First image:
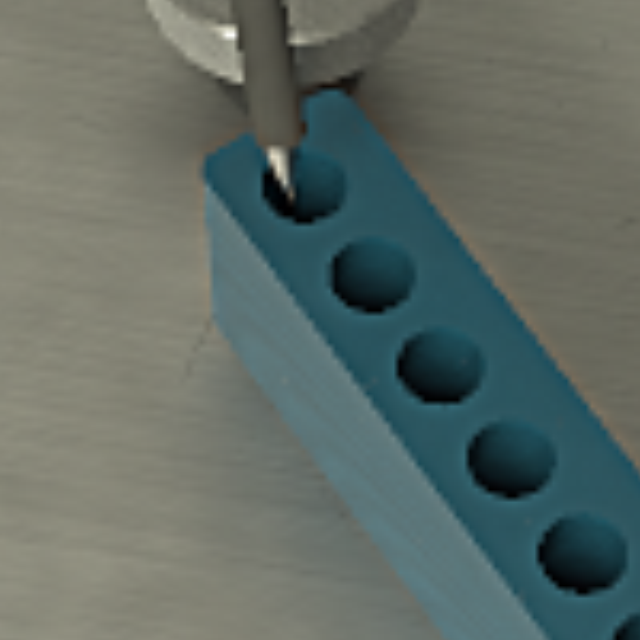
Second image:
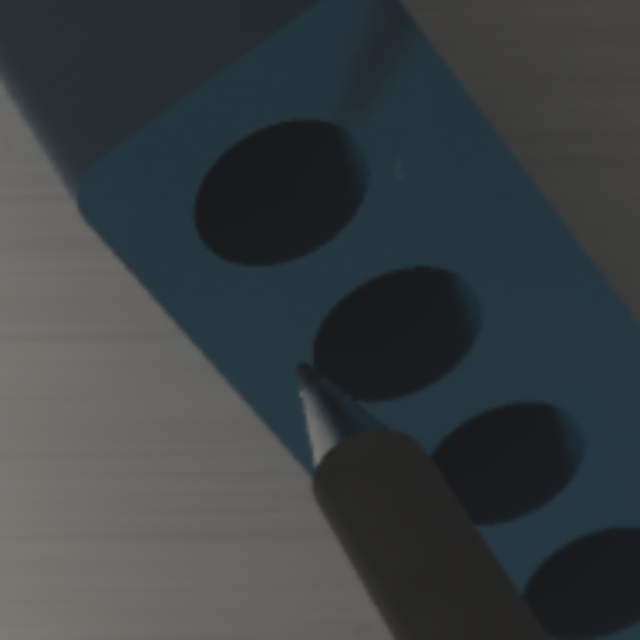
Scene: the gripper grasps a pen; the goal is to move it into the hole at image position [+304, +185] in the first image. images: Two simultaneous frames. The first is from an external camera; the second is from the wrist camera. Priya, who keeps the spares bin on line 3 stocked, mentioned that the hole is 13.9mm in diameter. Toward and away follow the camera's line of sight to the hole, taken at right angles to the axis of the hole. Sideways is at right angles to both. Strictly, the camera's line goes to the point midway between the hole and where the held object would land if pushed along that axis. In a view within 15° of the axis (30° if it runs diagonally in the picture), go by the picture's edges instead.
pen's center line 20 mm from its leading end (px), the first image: (277, 117)
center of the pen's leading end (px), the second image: (302, 365)
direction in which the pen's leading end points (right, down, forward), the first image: [0.11, 0.51, 0.85]
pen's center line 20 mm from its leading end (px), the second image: (384, 499)
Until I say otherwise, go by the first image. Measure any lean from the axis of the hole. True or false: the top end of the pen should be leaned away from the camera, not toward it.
False
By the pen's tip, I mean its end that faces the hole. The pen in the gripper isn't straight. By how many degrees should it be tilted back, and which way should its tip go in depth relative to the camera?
6.1°, tip away from the camera
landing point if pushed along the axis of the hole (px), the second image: (251, 291)
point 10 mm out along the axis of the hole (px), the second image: (329, 258)
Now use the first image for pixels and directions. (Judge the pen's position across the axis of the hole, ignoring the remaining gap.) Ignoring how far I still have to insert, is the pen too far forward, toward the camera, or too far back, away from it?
It's too far forward.
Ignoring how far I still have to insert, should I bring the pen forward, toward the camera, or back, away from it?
I should bring it back.
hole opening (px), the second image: (281, 194)
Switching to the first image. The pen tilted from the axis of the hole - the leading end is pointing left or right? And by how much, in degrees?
4.8 degrees right
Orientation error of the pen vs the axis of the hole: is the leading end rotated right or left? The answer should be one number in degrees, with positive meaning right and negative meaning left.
4.8
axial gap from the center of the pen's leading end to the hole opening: 11 mm
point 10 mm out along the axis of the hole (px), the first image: (303, 152)
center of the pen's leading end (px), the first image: (291, 198)
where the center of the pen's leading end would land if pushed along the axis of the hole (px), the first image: (293, 235)
